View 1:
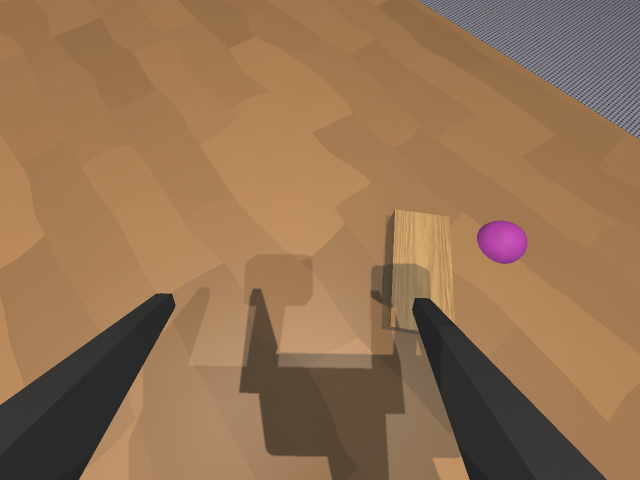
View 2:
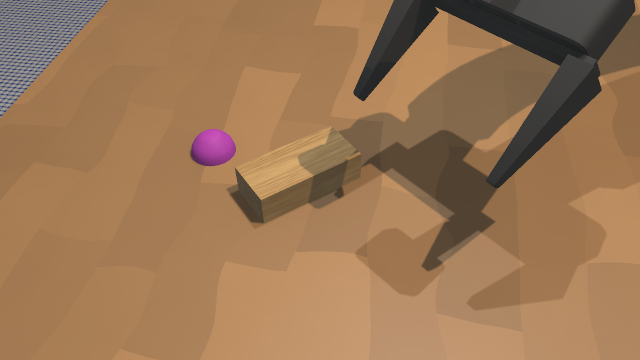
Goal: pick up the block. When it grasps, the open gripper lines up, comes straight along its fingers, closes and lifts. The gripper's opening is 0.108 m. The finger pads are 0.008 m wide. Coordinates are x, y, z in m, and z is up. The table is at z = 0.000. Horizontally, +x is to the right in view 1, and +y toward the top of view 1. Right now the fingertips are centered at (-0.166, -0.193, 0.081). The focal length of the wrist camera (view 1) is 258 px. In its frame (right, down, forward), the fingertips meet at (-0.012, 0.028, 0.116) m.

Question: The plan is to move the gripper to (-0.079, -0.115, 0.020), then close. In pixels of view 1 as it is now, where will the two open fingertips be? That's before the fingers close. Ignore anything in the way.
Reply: (345, 211) and (482, 214)

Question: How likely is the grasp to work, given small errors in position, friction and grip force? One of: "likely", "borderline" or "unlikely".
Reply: likely
